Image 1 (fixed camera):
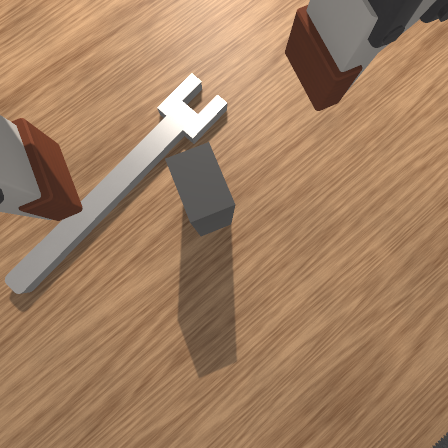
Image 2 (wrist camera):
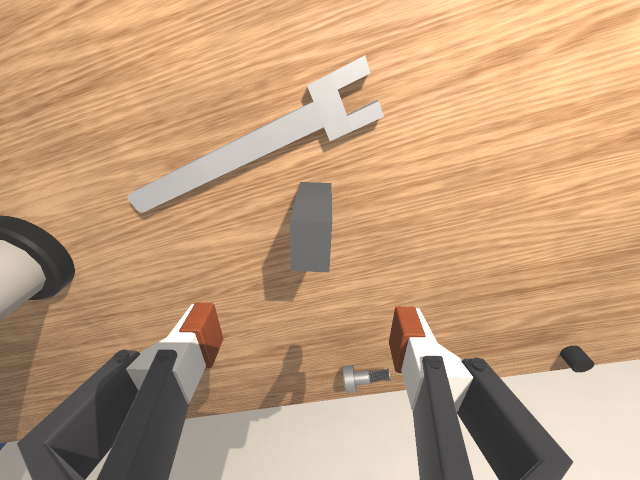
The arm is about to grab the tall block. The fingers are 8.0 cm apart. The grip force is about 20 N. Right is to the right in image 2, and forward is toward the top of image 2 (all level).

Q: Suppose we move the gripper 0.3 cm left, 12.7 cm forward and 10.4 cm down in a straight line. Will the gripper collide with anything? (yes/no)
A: no
